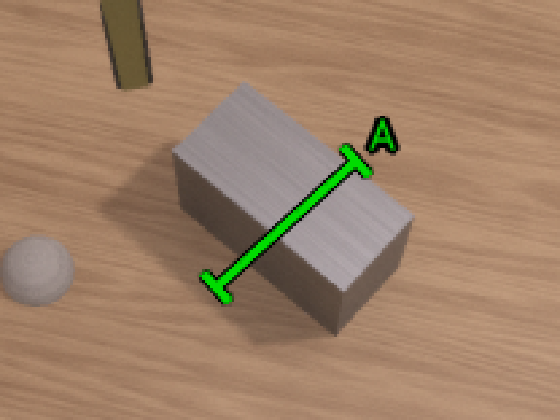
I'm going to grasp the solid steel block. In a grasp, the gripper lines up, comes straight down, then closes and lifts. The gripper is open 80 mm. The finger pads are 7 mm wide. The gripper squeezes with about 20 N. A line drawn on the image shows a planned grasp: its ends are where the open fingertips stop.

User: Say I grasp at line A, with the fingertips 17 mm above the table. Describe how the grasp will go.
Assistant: It's held firmly, and lifts cleanly.
